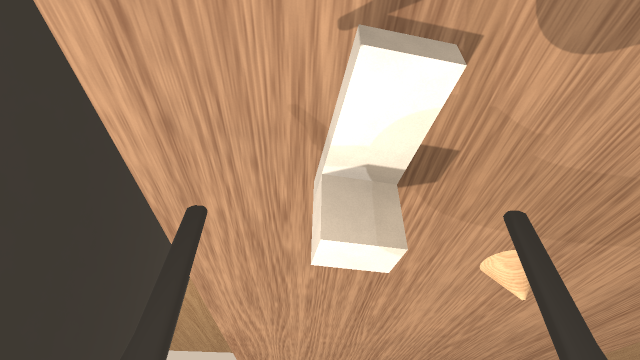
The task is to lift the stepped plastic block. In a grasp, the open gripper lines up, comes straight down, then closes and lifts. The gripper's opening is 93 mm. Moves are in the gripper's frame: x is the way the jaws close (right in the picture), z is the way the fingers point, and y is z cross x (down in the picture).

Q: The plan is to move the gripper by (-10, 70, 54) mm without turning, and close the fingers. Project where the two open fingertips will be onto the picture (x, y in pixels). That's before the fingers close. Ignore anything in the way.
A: (242, 203) and (403, 205)

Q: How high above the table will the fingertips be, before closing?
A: 28 mm

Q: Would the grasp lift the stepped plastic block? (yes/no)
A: yes

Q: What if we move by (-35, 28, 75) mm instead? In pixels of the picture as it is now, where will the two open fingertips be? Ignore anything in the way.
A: (188, 122) and (365, 124)

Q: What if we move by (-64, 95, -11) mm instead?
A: (125, 331) and (306, 335)

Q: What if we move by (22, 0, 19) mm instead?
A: (283, 165) and (550, 169)

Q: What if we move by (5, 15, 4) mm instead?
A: (236, 224) and (497, 228)

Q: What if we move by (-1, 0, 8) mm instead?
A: (210, 189) and (493, 193)

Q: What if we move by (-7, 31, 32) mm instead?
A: (227, 190) and (434, 193)

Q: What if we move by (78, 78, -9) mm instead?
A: (408, 323) and (607, 327)
